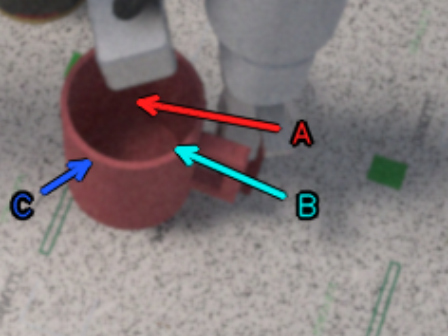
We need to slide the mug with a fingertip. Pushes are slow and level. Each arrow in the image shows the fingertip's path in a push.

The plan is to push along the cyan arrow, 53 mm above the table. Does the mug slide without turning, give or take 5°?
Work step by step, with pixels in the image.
The push goes from (283, 195) to (178, 149).
In the image, it goes mostly left.
The center of mass is at (140, 148). Projected to the push's height, it's at (142, 131).
The push's line passes through the center of mass.
Pushing left, through the center of mass, slides it with almost no turn.
Answer: Yes
